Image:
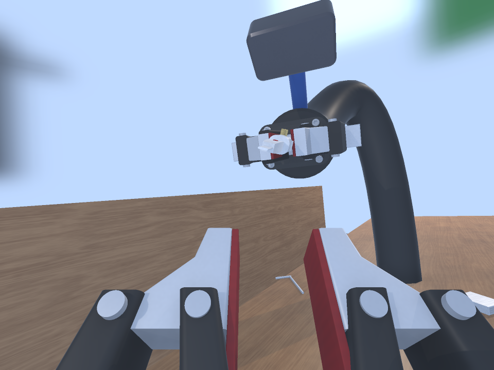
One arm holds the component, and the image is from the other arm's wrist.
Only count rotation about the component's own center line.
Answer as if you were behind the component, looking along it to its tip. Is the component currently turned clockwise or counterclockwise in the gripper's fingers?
Counterclockwise
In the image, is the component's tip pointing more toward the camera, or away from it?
Toward
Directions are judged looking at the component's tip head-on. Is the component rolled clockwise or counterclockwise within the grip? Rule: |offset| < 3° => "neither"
Clockwise
